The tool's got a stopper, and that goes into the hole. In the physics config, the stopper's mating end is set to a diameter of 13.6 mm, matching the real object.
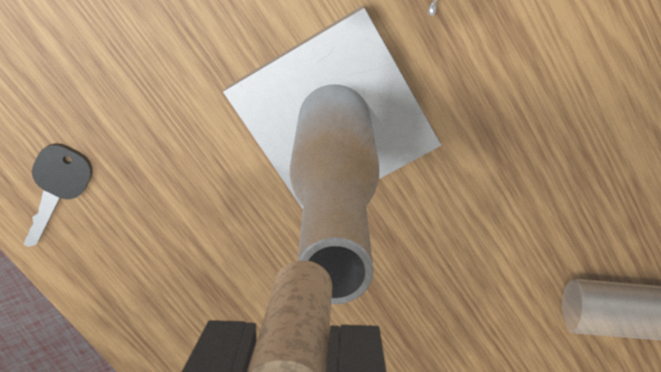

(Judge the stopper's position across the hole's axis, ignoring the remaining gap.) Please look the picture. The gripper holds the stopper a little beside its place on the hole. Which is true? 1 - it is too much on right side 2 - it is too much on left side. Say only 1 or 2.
2
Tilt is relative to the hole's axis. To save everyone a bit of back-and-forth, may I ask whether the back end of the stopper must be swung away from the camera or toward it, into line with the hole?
Away
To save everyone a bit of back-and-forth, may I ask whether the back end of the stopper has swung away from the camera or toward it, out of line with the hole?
Toward
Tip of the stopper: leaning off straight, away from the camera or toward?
Away
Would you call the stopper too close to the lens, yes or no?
Yes
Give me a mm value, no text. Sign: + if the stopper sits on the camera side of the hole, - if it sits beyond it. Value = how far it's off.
2
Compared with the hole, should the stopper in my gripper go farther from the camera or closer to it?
It should go farther from the camera.
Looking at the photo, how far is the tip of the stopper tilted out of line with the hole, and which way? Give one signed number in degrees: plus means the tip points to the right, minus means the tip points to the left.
3°
